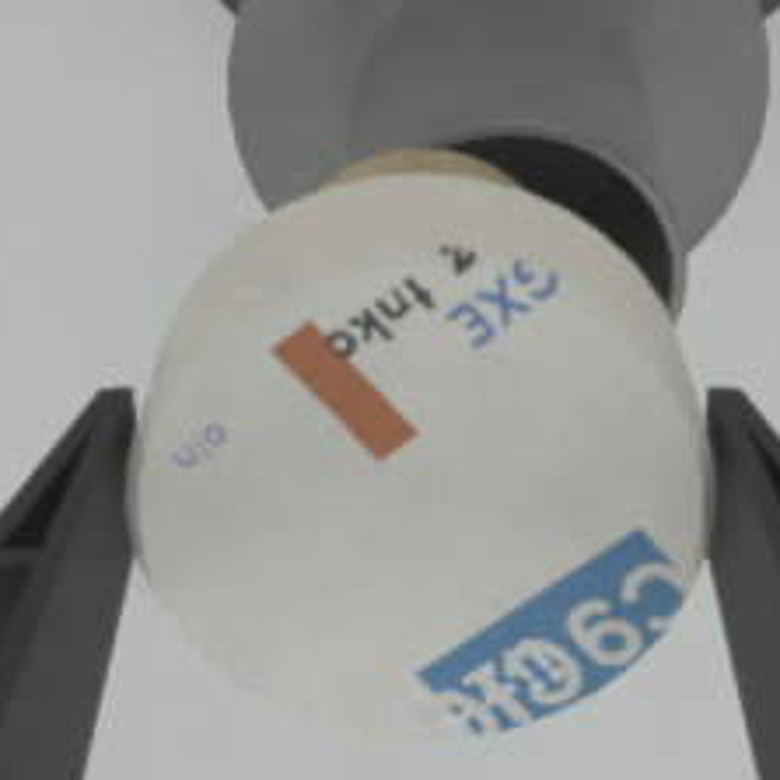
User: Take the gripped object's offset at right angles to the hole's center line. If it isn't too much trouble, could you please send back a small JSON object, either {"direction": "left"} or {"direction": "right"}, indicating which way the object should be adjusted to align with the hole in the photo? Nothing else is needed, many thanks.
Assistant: {"direction": "right"}
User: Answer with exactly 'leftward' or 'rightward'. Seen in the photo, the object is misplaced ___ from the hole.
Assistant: leftward
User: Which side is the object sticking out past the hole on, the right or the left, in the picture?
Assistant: left
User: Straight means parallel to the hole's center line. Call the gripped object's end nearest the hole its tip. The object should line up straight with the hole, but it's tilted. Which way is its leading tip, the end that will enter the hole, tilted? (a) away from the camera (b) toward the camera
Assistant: a
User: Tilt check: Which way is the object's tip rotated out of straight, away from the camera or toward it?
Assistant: The tip is rotated 4° away from the camera.
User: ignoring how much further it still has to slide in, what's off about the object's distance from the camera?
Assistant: it's too close
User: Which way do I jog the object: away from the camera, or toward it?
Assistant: away
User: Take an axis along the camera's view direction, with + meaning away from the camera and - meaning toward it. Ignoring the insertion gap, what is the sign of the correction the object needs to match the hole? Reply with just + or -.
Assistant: +
